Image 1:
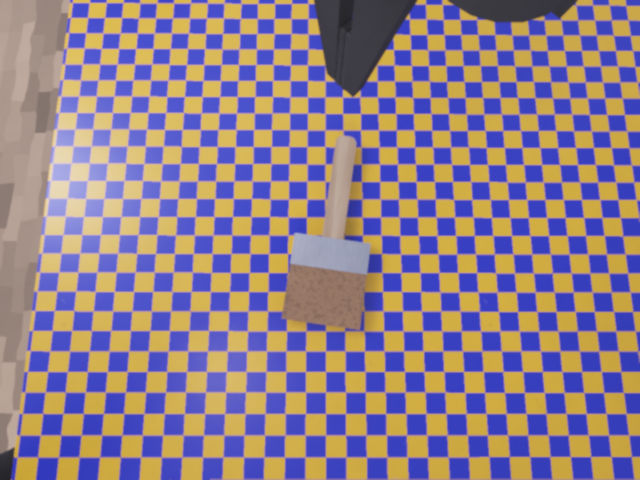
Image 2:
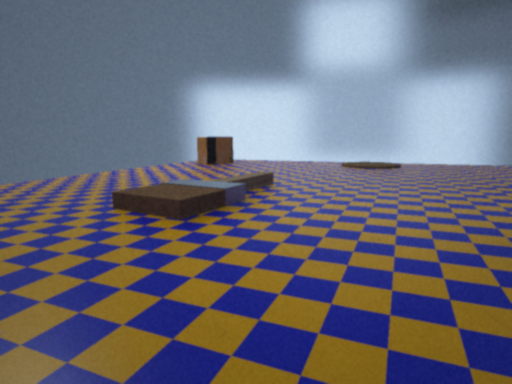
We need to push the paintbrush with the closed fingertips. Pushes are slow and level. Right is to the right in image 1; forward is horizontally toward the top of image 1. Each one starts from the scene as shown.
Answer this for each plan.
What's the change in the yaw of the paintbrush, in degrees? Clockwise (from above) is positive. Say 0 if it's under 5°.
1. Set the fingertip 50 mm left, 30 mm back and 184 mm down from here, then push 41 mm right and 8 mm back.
0
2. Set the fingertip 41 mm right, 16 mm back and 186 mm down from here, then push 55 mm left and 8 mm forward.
-26
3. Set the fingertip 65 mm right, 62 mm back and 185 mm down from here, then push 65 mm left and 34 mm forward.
-26
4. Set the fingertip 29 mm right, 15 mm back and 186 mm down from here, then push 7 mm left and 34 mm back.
14
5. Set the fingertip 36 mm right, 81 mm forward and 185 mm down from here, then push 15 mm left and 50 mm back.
0
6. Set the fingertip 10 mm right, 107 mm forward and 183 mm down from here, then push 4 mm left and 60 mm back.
0
